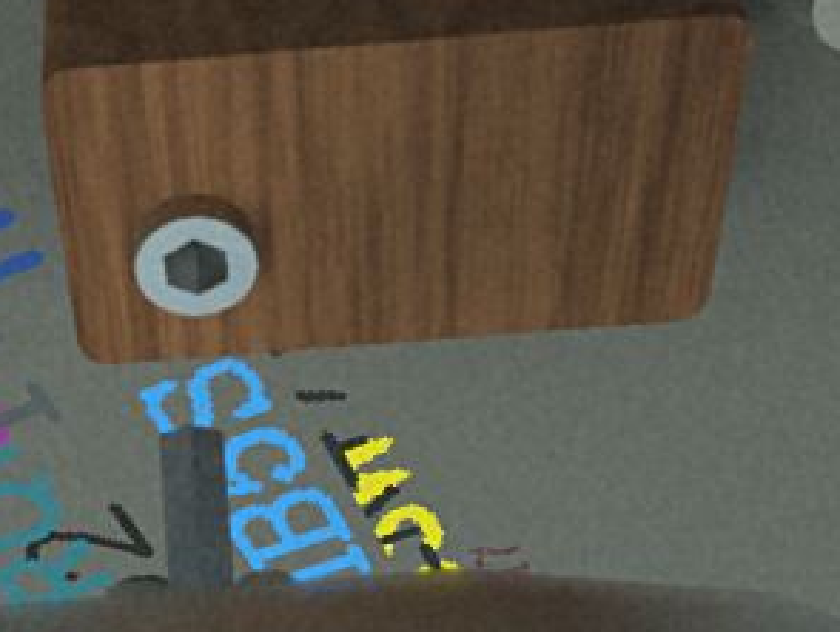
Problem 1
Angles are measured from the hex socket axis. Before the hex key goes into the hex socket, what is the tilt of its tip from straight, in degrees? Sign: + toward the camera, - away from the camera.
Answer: +20.6°
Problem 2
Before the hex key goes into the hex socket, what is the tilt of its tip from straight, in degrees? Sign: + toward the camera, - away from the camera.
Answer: +20.6°
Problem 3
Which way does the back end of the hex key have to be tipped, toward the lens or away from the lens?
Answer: Toward the lens
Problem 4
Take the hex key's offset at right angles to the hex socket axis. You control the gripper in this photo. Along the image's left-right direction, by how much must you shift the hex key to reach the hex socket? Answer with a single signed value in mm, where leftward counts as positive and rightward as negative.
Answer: -1 mm
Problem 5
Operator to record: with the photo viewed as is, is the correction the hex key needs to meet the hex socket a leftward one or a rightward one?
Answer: Rightward
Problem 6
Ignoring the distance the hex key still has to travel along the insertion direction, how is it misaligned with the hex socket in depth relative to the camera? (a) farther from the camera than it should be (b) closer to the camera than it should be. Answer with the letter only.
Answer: b
